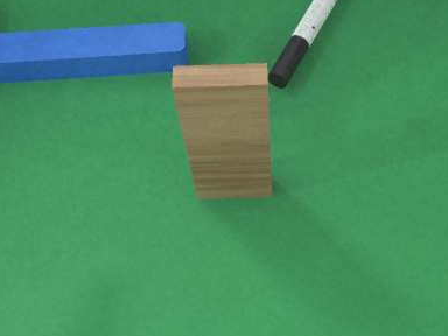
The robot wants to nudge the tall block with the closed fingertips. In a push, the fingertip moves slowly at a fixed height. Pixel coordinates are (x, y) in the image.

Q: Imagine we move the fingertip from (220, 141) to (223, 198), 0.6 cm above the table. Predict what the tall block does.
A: It slides, and turns counterclockwise by about 55° (seen from above).
